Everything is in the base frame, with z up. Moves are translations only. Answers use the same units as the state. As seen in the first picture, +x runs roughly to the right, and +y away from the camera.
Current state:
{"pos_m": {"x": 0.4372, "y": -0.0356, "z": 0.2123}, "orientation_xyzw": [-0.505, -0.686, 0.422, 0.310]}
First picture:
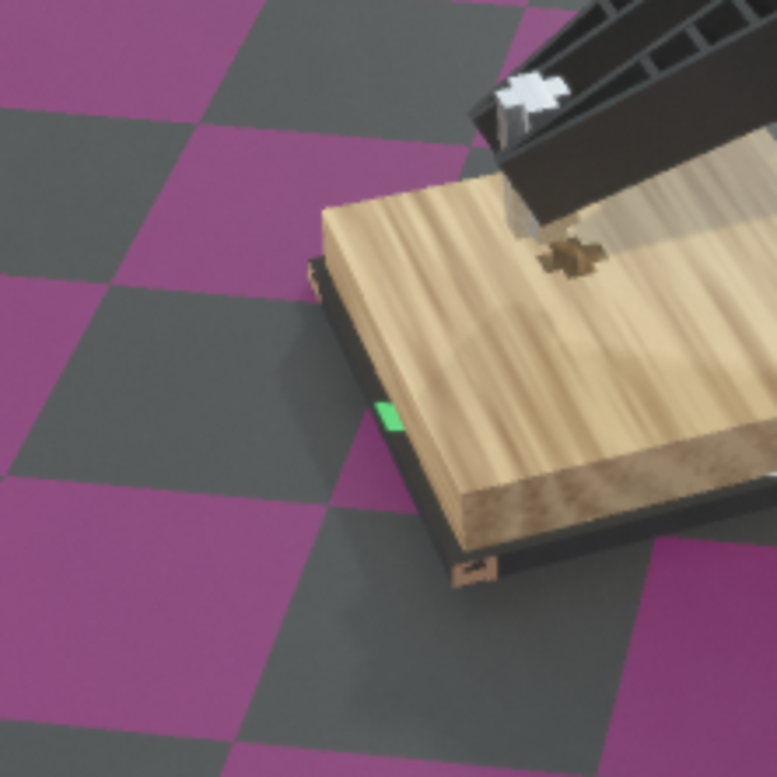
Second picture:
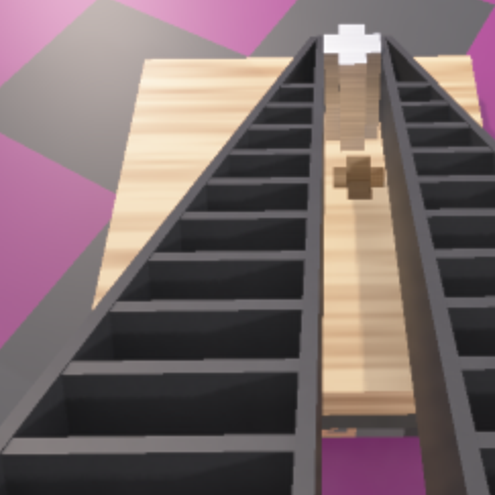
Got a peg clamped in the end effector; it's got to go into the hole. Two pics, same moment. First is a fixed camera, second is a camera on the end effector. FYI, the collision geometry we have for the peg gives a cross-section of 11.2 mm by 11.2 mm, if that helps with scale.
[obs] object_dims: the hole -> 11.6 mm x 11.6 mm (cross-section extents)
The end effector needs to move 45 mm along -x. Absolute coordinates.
{"x": 0.3922, "y": -0.0356, "z": 0.2123}

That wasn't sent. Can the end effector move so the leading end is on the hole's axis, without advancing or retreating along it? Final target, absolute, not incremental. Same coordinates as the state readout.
{"x": 0.4422, "y": -0.0324, "z": 0.2123}
